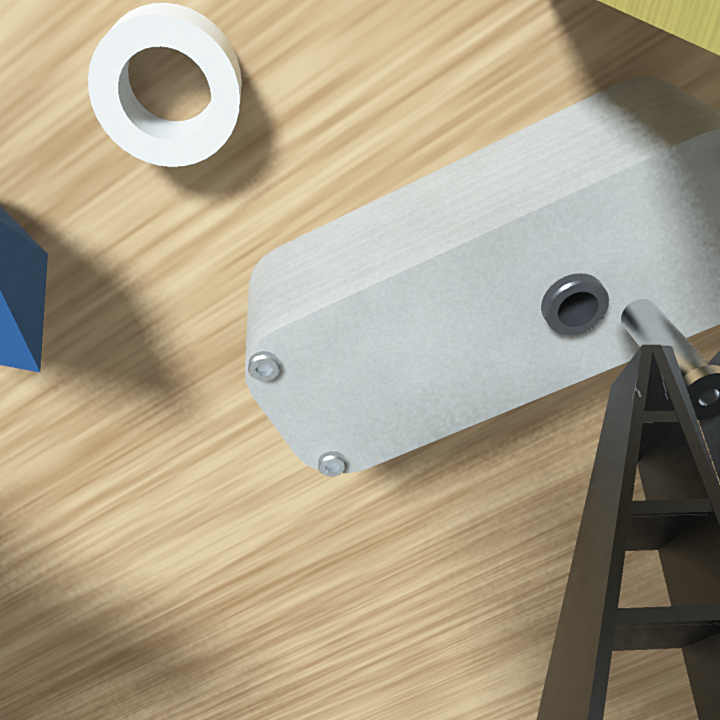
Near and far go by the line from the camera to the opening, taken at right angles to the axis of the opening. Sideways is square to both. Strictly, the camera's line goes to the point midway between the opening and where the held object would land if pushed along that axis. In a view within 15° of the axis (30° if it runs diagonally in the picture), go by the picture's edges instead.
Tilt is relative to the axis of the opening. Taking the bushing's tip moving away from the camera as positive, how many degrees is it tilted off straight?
2°
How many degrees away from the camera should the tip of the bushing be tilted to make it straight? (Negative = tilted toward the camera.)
-2°
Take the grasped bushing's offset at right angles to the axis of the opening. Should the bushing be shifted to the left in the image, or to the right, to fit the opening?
It should be shifted to the left.
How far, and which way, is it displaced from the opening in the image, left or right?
7.6 mm right
